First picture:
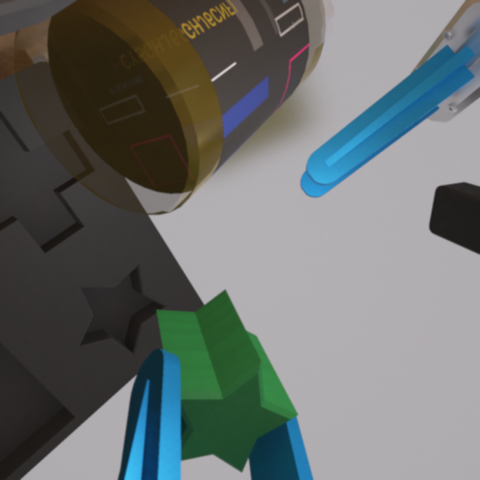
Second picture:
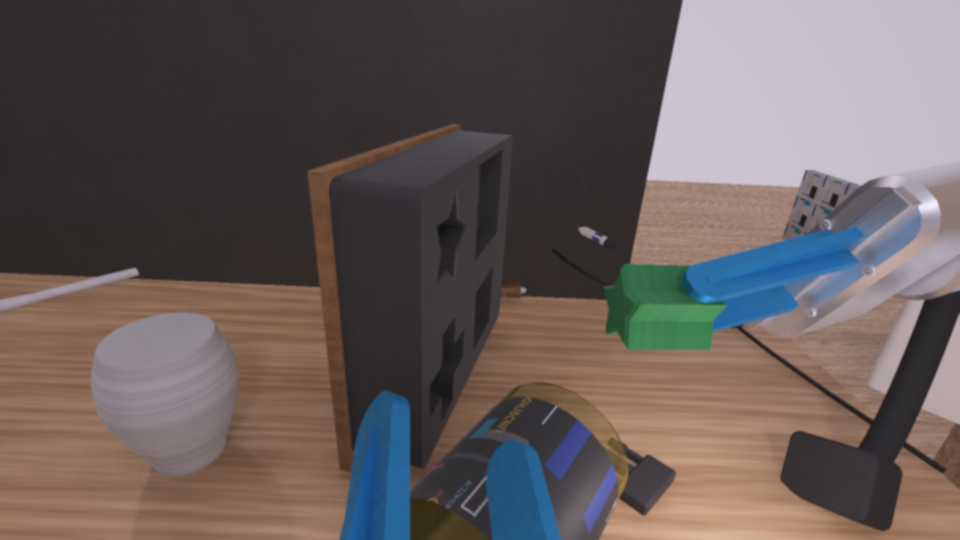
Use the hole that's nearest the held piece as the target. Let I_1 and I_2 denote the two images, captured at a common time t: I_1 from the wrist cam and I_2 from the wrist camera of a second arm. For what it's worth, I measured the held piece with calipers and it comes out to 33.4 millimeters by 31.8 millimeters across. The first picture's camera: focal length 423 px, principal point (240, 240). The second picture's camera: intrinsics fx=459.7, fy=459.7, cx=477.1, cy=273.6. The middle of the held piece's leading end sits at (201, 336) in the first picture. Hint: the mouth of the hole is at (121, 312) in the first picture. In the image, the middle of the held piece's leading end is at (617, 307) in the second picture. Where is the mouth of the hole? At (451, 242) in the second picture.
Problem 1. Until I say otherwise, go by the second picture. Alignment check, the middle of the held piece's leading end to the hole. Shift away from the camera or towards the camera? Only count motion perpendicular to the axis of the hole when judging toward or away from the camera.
away

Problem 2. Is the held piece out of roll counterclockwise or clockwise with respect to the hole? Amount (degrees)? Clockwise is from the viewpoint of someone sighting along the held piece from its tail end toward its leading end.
counterclockwise, 3 degrees

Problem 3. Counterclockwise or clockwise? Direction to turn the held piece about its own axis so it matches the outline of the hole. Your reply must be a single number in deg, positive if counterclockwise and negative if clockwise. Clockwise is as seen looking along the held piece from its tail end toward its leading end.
-3

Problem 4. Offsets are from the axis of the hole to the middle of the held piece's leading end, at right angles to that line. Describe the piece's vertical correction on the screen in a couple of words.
Move it up

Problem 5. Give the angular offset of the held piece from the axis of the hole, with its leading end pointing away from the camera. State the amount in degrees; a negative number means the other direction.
-21

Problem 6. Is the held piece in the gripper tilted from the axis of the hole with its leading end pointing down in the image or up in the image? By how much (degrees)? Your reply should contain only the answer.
down, 7 degrees

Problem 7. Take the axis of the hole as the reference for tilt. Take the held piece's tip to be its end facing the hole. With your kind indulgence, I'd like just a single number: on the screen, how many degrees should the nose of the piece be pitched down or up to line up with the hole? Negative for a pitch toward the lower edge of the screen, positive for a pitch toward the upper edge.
+7°
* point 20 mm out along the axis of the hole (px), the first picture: (138, 327)
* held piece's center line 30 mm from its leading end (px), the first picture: (223, 405)
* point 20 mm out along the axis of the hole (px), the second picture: (495, 248)
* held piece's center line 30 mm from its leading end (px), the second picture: (686, 308)
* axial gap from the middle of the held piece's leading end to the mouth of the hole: 73 mm
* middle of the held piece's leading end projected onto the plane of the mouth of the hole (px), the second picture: (444, 279)
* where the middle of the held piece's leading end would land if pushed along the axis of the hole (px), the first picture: (117, 278)

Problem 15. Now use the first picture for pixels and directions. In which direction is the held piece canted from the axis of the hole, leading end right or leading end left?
right

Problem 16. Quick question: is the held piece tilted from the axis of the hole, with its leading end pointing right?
yes
